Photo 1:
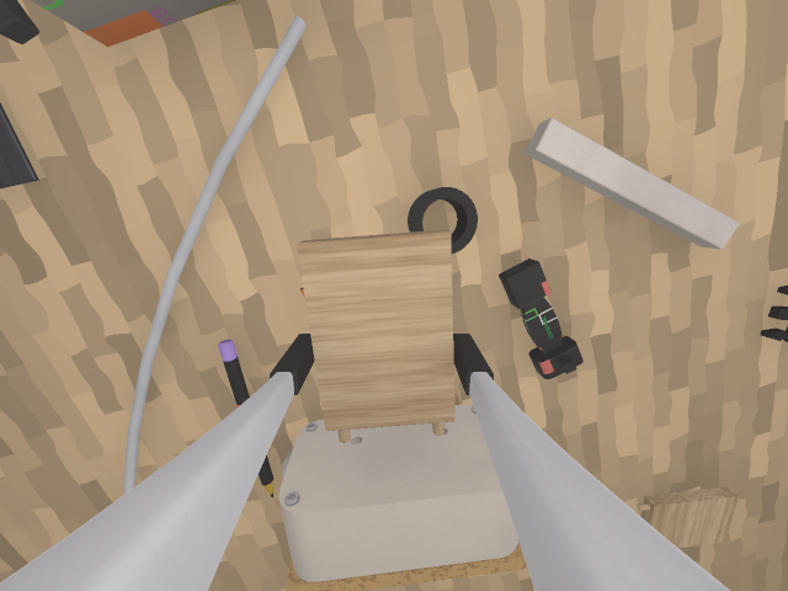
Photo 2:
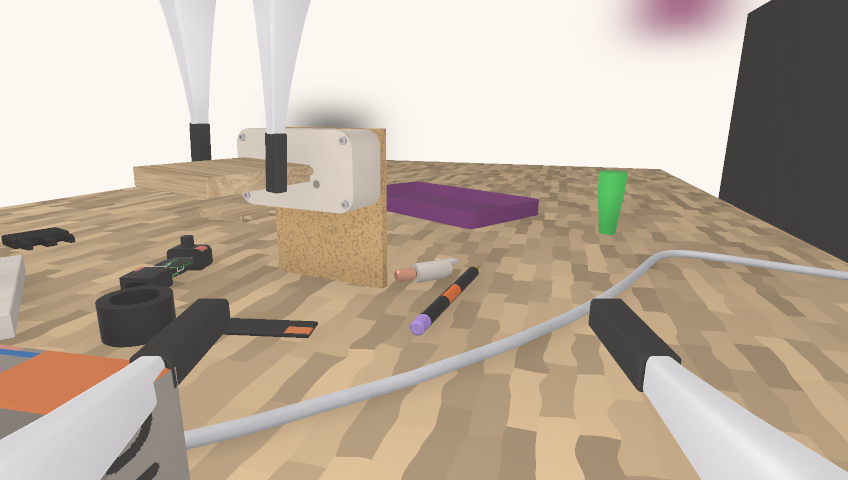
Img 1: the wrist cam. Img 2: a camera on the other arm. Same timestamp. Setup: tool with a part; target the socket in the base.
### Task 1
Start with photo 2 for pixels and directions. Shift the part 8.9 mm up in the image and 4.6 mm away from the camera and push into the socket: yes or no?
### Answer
No. That move goes the wrong way. Roll the part 3° counterclockwise, as seen from its tail end. Move the part 8.9 mm down in the image and 4.6 mm away from the camera. Then guide it straight in.
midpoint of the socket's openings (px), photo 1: (399, 434)
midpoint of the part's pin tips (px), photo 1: (391, 436)
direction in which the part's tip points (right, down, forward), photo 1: [0.07, 0.96, 0.27]
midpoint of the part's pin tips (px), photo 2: (286, 167)
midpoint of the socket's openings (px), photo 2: (291, 182)
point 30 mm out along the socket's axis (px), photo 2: (254, 188)
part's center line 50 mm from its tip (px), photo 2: (215, 176)
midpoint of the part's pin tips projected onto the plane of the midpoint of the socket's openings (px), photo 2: (294, 166)
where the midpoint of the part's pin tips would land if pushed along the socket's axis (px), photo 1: (393, 452)
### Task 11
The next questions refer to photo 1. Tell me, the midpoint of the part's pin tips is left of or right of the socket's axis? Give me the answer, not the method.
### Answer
left
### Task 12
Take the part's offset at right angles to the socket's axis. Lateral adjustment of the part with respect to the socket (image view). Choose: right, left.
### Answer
Right
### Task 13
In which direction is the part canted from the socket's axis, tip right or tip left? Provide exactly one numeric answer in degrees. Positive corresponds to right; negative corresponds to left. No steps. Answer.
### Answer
0
